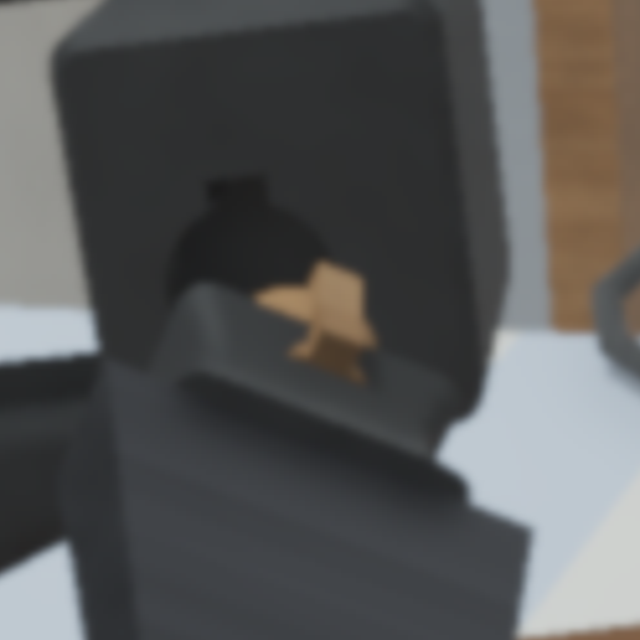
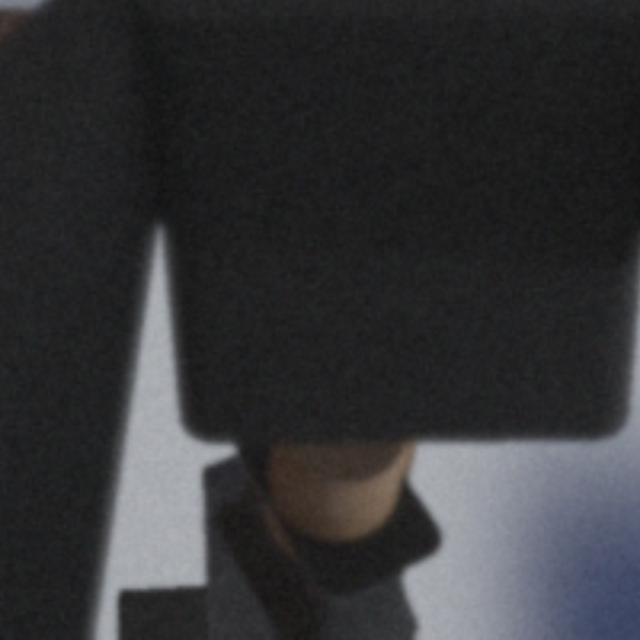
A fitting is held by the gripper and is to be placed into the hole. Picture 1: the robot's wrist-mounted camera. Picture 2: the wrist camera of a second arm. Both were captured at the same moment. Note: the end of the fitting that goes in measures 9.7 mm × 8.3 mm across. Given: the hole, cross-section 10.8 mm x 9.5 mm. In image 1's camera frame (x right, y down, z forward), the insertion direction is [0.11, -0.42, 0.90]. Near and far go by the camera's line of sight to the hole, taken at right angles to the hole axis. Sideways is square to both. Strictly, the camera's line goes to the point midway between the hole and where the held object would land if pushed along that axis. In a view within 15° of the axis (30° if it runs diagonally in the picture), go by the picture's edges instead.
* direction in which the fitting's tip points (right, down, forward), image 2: [0.14, -0.78, -0.61]
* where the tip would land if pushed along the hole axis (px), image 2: (339, 274)
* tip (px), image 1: (296, 362)
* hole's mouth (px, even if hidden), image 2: (354, 324)

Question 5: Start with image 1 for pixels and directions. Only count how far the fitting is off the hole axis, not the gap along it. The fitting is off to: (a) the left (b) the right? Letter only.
b

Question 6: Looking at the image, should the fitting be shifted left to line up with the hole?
Yes
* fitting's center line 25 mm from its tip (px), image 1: (297, 591)

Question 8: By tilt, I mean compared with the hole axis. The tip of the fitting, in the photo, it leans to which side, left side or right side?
left

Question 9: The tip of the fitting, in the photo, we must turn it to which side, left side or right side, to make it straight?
right
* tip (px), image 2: (343, 427)
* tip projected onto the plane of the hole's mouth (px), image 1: (324, 296)
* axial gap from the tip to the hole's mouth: 13 mm
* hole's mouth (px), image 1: (251, 288)

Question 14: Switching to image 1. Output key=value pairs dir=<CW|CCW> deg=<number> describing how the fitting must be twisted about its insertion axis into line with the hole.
dir=CCW deg=32

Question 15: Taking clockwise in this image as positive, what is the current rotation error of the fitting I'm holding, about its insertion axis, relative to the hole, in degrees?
+32°

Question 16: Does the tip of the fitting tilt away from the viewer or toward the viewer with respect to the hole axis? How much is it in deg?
toward, 4°
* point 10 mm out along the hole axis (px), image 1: (225, 337)
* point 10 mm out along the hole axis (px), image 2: (357, 445)
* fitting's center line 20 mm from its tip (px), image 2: (309, 601)
